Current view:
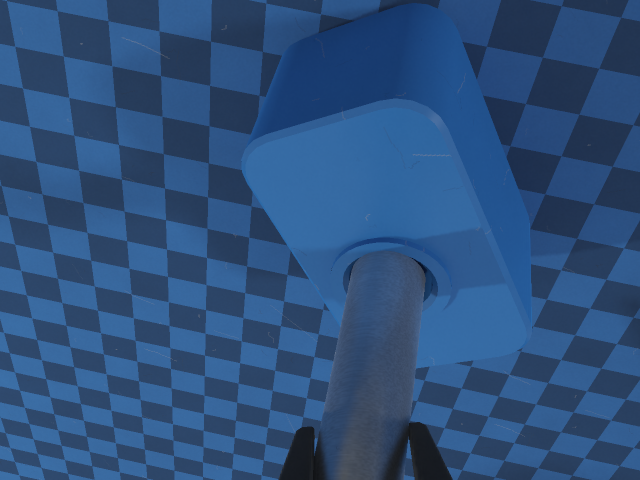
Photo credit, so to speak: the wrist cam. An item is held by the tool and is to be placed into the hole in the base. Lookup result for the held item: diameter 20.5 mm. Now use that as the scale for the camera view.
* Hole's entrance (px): (389, 286)
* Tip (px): (388, 277)
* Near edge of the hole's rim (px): (394, 257)
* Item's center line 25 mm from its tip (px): (377, 348)
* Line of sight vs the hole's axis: 48°
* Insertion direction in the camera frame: [0.17, -0.69, 0.70]
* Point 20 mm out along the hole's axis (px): (381, 342)
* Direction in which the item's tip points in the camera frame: [0.17, -0.69, 0.70]
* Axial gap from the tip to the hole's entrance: 0.1 mm
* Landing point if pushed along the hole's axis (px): (388, 276)
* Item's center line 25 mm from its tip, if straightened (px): (377, 348)
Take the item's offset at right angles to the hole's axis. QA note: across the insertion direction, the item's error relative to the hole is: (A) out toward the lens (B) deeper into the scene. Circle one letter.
A
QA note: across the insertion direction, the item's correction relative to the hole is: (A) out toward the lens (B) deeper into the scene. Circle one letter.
B
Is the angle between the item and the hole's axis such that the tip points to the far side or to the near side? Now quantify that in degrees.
0°
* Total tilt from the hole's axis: 0°
